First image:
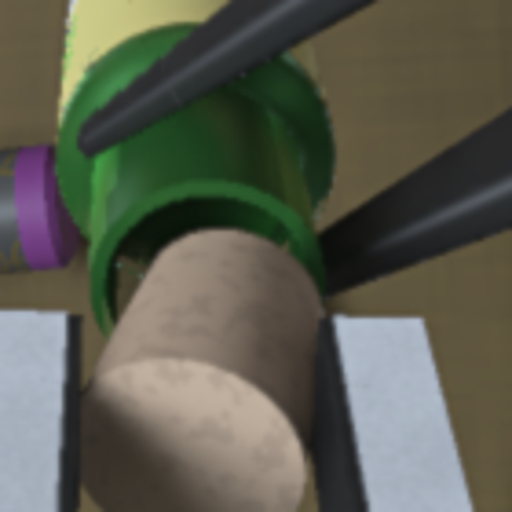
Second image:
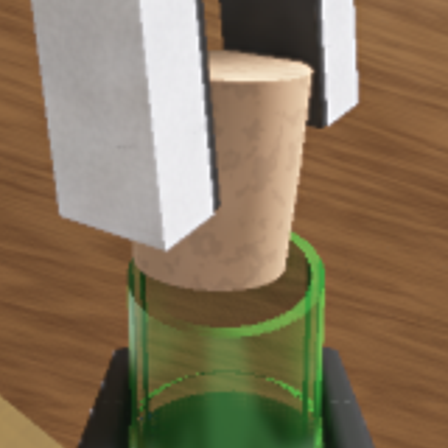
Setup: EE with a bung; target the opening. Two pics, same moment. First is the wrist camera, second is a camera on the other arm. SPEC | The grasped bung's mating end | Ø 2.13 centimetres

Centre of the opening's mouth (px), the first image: (207, 287)
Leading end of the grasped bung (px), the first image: (231, 307)
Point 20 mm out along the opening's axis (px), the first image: (216, 390)
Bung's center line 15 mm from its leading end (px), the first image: (205, 393)
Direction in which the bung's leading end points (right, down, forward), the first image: [0.24, -0.41, 0.88]
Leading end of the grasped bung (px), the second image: (209, 259)
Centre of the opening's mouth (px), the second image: (226, 270)
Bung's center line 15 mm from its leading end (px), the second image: (216, 143)
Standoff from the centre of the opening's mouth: 3 mm
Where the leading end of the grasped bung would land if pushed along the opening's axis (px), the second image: (209, 278)
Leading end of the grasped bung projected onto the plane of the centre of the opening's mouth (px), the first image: (230, 294)
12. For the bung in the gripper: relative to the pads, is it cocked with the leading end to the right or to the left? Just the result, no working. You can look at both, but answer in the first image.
Right
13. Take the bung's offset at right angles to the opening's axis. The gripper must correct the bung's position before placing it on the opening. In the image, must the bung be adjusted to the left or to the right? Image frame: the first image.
To the left
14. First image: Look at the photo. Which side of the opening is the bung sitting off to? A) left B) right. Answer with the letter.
B
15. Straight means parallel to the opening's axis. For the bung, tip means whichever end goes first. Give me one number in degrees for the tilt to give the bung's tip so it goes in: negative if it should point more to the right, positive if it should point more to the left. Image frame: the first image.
+14°
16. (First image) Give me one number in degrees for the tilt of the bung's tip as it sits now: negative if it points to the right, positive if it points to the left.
-14°
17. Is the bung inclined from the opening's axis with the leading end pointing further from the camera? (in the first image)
No
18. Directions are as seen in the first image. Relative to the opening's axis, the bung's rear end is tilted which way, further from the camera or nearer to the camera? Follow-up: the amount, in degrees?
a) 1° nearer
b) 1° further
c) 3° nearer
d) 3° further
d
